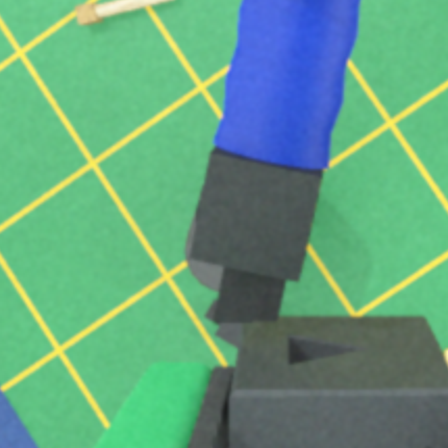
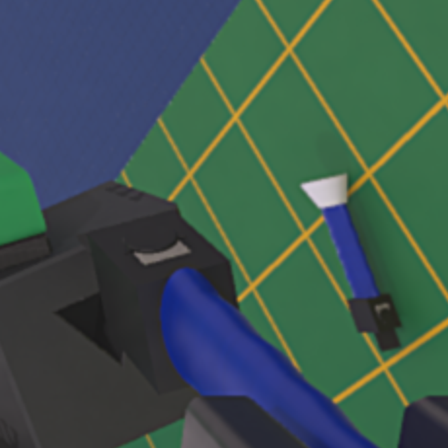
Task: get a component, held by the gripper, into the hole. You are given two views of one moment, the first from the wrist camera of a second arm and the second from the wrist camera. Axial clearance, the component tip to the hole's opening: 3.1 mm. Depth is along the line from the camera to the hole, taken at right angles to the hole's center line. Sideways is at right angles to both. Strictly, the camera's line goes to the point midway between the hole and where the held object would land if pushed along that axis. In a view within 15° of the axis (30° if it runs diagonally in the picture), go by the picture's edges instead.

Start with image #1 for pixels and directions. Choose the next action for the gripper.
Swing the component's back end 10° left and 9° farther from the camera, pivoting on its tip. Twist it 5° counterclockwise, as seen from its back end. Shift the component 8.7 mm right and 3.0 mm closer to the camera. Then push it straight in.
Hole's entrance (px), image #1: x=314, y=348
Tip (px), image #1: x=238, y=313
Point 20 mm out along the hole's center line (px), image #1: x=318, y=171
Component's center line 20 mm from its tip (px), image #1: x=272, y=148
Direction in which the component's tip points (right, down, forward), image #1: [-0.21, 0.97, 0.15]
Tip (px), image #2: x=113, y=243
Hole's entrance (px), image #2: x=104, y=318
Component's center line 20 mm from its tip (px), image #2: x=197, y=332
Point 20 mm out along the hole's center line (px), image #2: x=201, y=372
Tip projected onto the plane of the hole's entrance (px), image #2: x=99, y=237
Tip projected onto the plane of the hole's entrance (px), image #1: x=237, y=340

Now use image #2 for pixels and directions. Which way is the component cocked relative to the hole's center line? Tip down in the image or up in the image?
Up

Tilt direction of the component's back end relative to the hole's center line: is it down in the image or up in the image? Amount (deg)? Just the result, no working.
13° down
